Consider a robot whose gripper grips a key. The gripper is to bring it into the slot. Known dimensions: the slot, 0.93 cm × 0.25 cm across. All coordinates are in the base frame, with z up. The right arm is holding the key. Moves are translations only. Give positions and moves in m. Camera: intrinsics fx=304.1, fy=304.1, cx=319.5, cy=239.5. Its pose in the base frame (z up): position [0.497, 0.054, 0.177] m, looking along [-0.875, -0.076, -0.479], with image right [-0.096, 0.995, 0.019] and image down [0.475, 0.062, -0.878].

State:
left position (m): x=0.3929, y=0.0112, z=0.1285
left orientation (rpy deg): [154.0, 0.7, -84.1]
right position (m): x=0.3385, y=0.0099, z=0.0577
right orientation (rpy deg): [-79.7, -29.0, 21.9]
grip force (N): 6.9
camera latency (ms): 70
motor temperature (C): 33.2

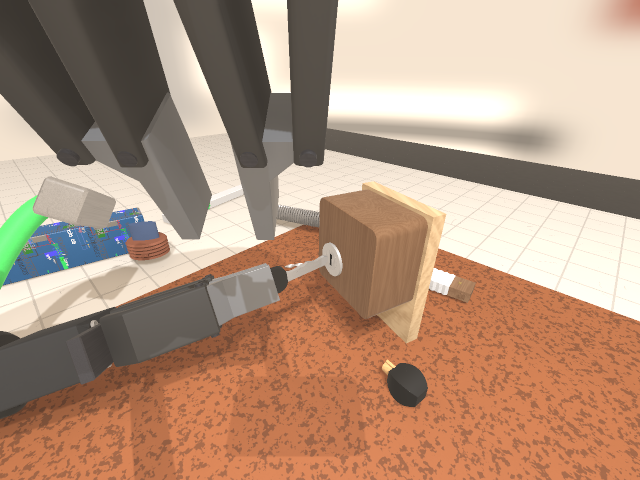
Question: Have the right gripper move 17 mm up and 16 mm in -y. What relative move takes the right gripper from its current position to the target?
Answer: x=0.0000, y=-0.0160, z=0.0170
